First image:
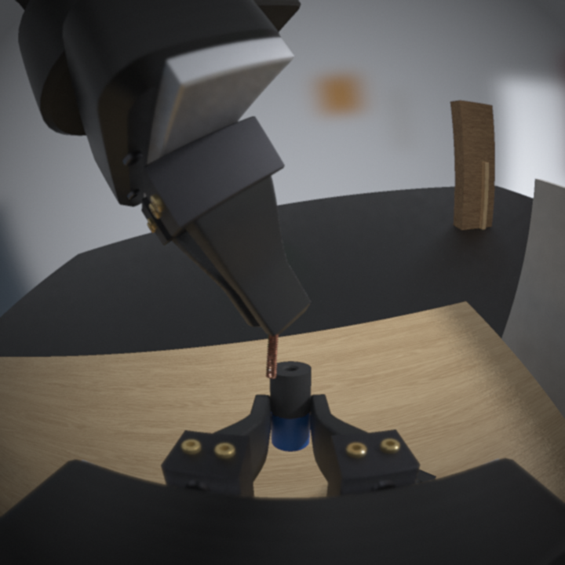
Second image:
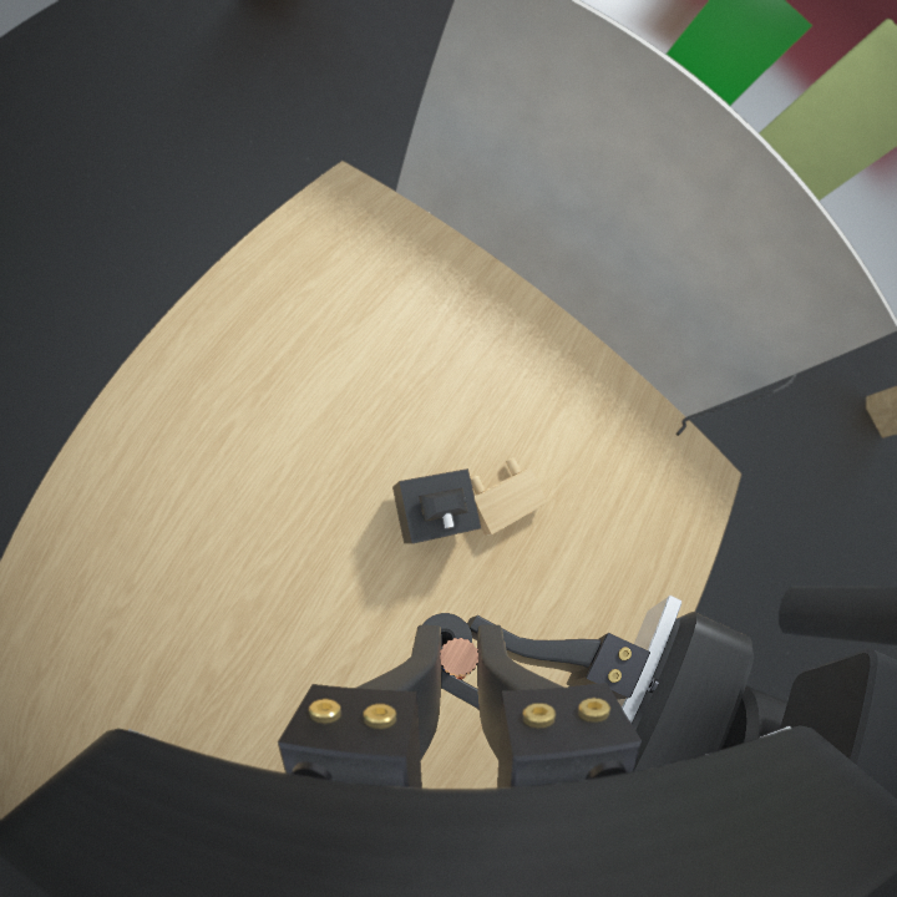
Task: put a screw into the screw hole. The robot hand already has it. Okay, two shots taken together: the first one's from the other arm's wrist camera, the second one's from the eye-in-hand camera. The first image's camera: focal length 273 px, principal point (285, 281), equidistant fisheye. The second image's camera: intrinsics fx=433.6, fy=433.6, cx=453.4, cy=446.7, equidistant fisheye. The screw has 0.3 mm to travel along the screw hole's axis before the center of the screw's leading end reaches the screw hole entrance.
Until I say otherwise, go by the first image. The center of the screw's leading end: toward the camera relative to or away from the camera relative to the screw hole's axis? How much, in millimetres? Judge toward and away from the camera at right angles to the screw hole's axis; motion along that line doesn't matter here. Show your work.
Leading end at (270, 376), screw hole at (290, 368)
Gap along the axis ≈ 0.3 mm
Pushed straight in, it lands at (270, 377)
Its miss has a component of 9.4 px toward the camera
Scale that way ≈ 0.97 px/mm
Offset = 9.4 / 0.97 = 9.7 mm
Final answer: Toward, 9.7 mm
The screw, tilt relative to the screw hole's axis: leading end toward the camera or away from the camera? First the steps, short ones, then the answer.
Leading end at (270, 376)
10 mm back along its center line: (272, 350)
If it were straight, that would be at (270, 351)
The difference has a component of 0.5 px away from the camera
At about 0.84 px/mm, that's 0.5 / 0.84 = 0.6 mm
Its rear end leans asin(0.6 / 10) = 3° that way, so its leading end points toward the camera
Final answer: Toward
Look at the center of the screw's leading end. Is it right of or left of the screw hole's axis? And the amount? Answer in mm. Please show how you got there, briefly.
Leading end at (270, 376), screw hole at (290, 368)
Gap along the axis ≈ 0.3 mm
Pushed straight in, it lands at (270, 377)
Its miss has a component of 19.8 px left
Scale that way ≈ 2.62 px/mm
Offset = 19.8 / 2.62 = 7.6 mm
Final answer: Left, 7.6 mm
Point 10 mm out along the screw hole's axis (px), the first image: (290, 344)
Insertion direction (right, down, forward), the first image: [0.01, 1.00, 0.05]
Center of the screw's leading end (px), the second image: (460, 673)
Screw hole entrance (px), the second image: (444, 638)
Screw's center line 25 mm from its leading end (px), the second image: (459, 659)
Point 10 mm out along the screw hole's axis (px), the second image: (443, 634)
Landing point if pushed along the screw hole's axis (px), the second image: (460, 673)
